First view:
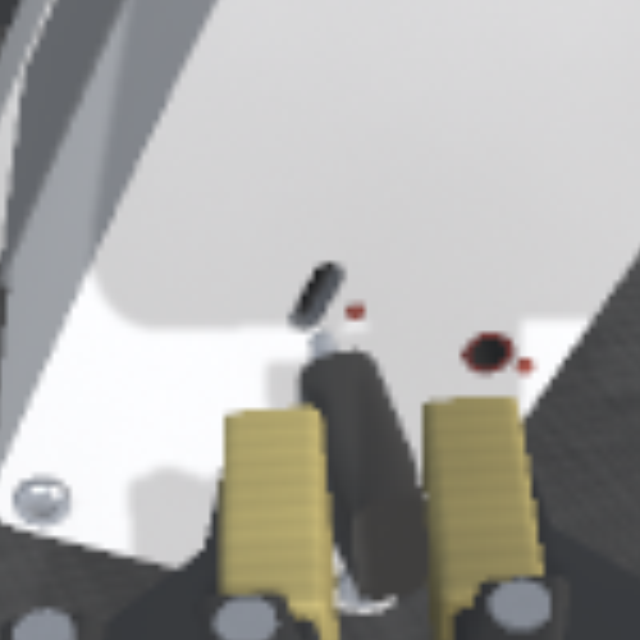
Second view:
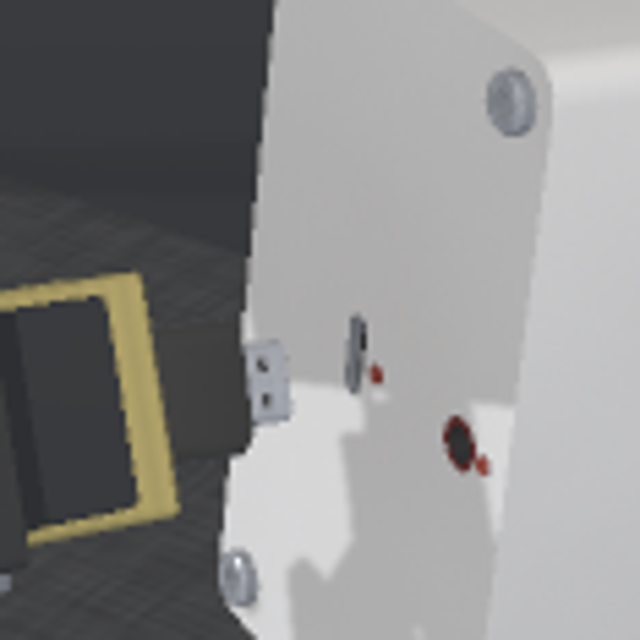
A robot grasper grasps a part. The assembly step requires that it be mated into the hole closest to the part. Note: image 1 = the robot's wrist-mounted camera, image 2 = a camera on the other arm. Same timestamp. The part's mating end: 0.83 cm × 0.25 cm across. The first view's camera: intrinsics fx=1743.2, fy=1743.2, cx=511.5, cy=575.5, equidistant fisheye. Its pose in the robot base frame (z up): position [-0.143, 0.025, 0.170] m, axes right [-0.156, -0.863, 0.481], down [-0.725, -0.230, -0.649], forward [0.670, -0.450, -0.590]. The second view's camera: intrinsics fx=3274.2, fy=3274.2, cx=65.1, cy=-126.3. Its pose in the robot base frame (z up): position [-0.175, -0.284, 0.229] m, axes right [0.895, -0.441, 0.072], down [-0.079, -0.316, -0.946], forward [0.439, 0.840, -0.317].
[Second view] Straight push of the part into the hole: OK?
Not yet. Swing the part's tail end 8 degrees away from the viewer, pivoting on its leading end. Roll it 28 degrees clockwise, as seen from its tail end. Shift the part 1.3 mm toward the top of the picture. Then slide it straight in.
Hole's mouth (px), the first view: (316, 297)
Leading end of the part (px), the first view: (322, 363)
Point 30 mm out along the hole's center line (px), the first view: (342, 506)
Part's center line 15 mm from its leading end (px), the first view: (358, 461)
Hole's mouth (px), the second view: (355, 355)
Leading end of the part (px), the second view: (283, 380)
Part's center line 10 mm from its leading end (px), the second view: (203, 390)
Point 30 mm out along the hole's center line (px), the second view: (96, 398)
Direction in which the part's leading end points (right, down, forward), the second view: [0.83, -0.02, 0.56]
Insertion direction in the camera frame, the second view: [0.89, -0.08, 0.44]
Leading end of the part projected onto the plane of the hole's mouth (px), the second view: (357, 367)
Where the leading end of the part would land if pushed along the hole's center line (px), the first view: (316, 307)
